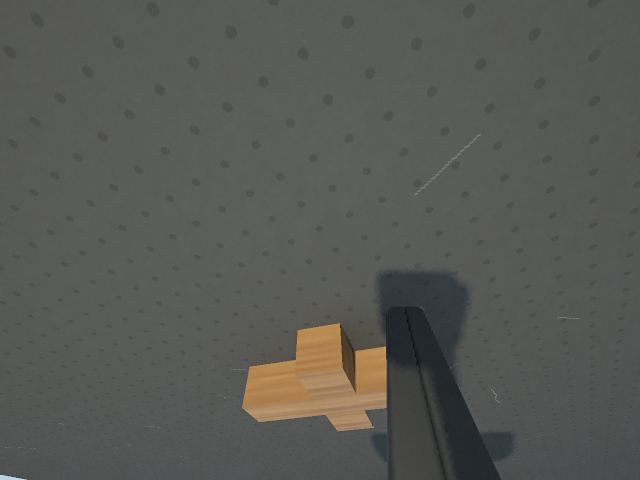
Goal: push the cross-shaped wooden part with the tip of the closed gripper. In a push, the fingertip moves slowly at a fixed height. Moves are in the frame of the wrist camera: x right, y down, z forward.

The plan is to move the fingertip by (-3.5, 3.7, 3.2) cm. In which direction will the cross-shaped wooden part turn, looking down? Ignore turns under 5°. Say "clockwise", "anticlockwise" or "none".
anticlockwise

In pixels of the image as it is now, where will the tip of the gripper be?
(315, 368)

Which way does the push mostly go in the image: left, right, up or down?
left

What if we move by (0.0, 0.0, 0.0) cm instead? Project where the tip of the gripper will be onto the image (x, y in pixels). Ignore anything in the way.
(403, 310)

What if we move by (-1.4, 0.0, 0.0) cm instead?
(366, 309)
